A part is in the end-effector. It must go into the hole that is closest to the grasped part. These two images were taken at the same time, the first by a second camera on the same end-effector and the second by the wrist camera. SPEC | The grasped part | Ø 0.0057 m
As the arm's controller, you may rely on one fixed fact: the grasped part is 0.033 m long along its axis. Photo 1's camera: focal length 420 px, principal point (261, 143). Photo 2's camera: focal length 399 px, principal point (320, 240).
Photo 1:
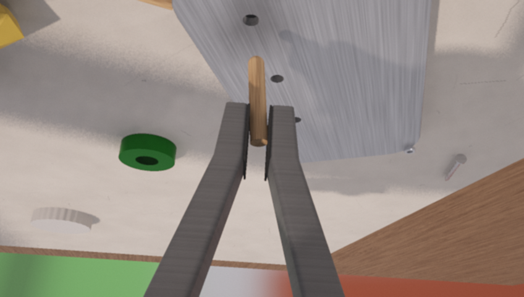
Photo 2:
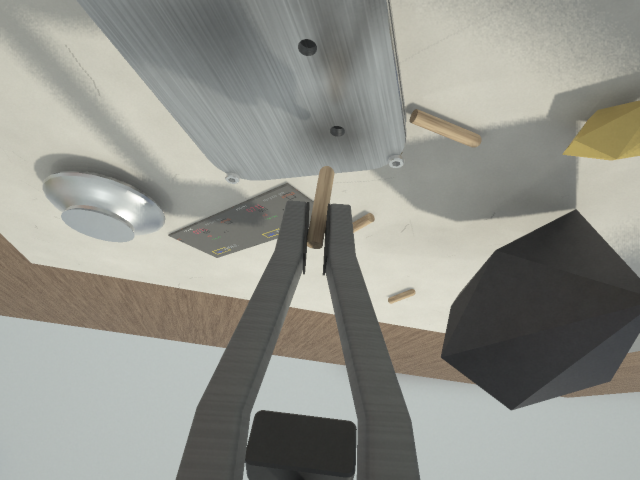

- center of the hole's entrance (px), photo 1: (250, 20)
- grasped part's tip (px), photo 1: (255, 57)
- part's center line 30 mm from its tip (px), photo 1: (258, 135)
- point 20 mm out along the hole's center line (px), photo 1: (249, 65)
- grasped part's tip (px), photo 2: (327, 167)
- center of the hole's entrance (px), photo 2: (337, 131)
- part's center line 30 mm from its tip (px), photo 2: (315, 238)
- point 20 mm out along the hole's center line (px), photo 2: (333, 172)
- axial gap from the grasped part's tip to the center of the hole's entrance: 17 mm
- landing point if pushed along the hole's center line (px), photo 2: (331, 132)
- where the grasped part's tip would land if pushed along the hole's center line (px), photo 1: (257, 19)
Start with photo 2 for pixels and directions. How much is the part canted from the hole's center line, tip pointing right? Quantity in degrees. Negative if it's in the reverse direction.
3
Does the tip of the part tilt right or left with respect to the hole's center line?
right
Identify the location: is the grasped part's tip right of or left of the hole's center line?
left
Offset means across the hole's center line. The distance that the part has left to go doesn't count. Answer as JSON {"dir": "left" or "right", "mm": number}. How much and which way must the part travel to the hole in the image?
{"dir": "right", "mm": 2}
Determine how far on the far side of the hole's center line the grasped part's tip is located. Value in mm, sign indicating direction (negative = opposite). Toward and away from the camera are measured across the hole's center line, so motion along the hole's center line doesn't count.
1
